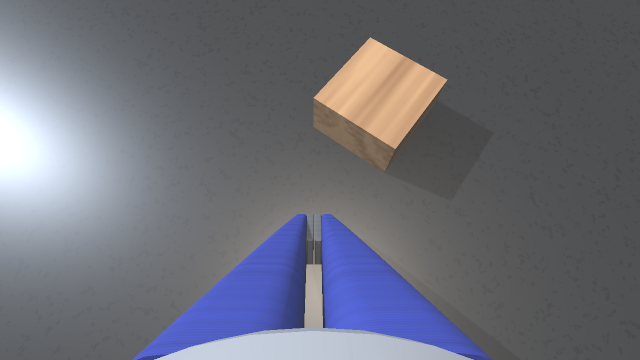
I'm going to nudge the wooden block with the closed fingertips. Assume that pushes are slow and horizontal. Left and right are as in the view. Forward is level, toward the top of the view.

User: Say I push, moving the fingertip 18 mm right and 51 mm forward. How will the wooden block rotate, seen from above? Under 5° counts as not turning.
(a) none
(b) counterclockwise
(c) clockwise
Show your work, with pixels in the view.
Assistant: The push goes from [314, 225] to [360, 98].
In the view, it goes mostly up.
The center of mass is at [377, 104]. Projected to the push's height, it's at [375, 110].
The push's line passes left of the center of mass.
Pushing up, left of the center of mass, turns it clockwise.
Answer: c
